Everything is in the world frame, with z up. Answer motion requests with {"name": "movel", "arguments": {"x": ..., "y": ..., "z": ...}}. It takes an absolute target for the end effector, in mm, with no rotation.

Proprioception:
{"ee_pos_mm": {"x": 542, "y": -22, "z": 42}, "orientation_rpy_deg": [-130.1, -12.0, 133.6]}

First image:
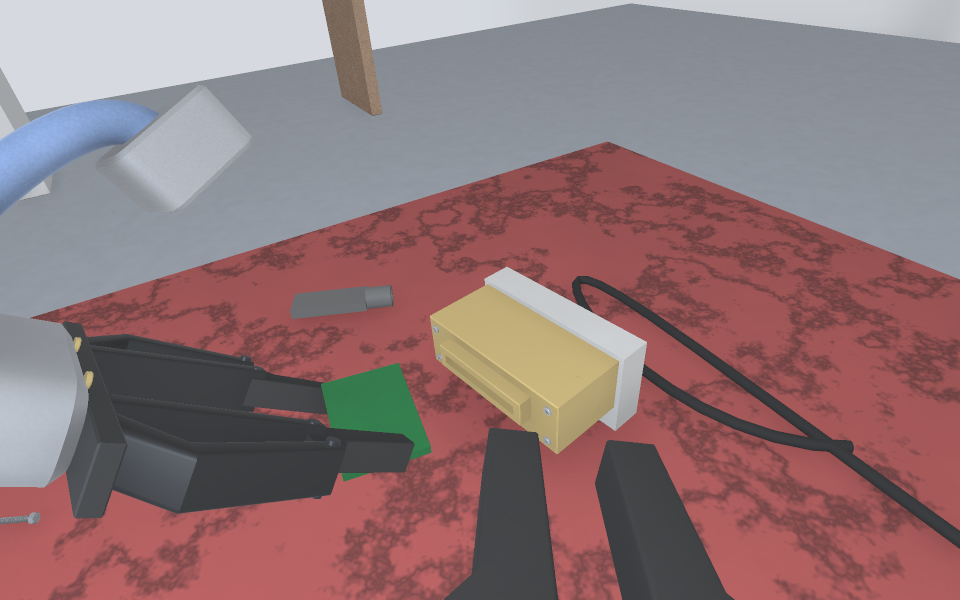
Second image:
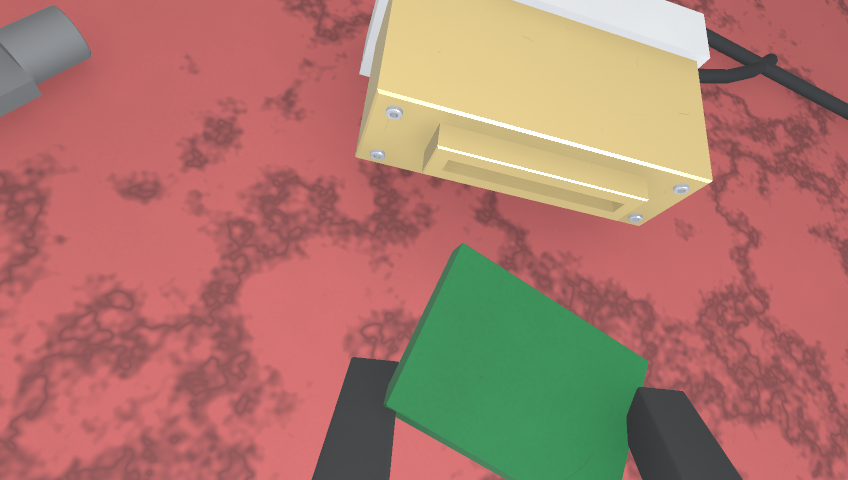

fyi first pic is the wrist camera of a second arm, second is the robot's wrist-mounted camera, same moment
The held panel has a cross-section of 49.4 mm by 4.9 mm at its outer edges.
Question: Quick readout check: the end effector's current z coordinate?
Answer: 42

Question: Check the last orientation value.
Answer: [-130.1, -12.0, 133.6]
